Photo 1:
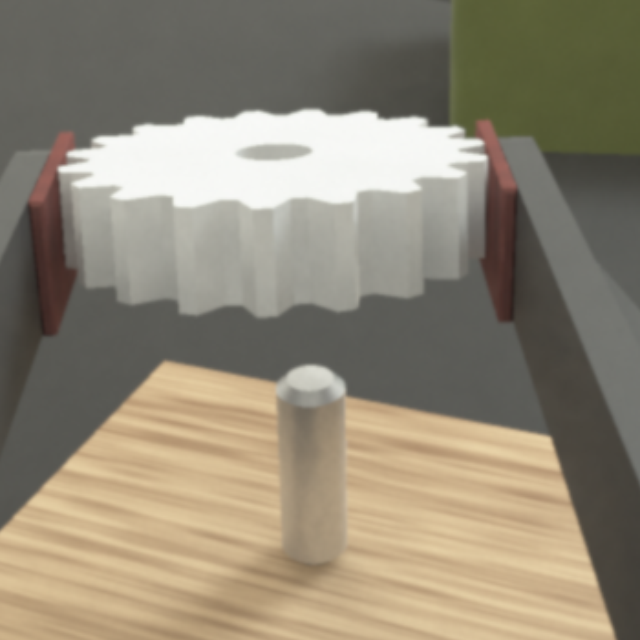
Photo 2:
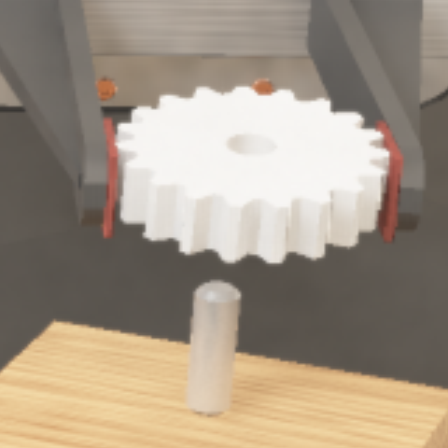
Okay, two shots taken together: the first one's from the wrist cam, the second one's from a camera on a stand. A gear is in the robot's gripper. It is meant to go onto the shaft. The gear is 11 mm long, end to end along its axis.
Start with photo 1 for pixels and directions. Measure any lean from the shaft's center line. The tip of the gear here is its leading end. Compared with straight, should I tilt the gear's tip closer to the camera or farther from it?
Farther from the camera.
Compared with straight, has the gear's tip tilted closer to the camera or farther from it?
Closer to the camera.
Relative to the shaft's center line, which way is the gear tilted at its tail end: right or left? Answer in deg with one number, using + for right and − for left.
0
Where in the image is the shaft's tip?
[310, 378]
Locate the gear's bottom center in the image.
[277, 244]
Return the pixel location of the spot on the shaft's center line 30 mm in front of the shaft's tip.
[303, 136]
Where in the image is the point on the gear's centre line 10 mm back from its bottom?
[274, 157]
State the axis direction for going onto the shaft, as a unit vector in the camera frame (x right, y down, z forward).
[0.03, 0.93, 0.36]
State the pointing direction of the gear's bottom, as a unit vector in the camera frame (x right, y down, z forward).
[0.03, 0.98, 0.21]
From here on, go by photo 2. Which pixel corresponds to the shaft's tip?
[218, 287]
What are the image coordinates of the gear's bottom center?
[244, 198]
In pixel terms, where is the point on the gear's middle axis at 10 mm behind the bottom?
[250, 148]
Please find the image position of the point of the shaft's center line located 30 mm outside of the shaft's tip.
[231, 127]
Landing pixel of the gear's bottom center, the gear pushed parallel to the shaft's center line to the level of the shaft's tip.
[236, 288]
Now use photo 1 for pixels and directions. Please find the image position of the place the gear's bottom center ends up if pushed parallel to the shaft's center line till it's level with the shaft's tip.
[282, 376]
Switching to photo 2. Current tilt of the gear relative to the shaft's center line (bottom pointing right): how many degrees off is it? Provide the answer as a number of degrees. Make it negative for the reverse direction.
-1
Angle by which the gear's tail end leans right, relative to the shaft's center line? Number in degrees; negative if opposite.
1
